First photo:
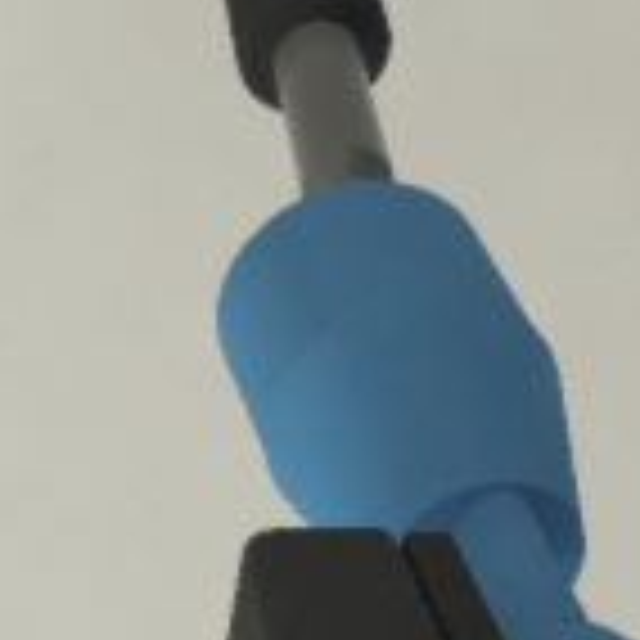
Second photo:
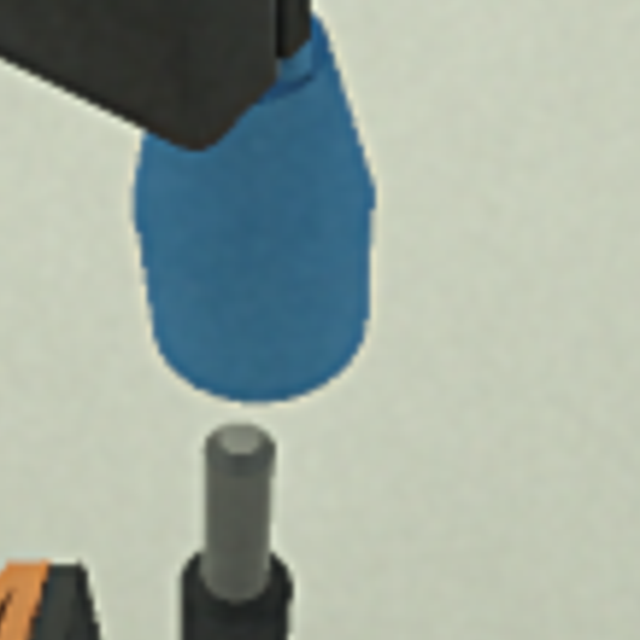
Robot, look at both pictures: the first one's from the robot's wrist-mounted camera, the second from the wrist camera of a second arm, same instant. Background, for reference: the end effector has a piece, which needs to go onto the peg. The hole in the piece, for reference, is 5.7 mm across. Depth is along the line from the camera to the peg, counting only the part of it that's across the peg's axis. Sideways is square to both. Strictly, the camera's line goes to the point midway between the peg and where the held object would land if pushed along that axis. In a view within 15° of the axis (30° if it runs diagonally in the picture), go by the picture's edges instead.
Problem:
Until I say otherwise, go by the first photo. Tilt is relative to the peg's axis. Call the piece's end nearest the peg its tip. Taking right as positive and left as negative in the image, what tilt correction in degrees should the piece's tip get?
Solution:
7°

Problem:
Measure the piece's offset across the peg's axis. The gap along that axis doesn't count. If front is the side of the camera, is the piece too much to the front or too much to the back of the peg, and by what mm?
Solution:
Too much to the front, 0.8 mm.

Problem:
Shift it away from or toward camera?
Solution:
Away

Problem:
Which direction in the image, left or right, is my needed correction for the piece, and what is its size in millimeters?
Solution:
Right, 1.3 mm

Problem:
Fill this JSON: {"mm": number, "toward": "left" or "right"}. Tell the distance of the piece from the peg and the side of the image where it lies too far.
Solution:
{"mm": 1.3, "toward": "left"}

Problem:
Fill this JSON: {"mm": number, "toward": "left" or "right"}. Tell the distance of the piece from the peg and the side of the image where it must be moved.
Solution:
{"mm": 1.3, "toward": "right"}
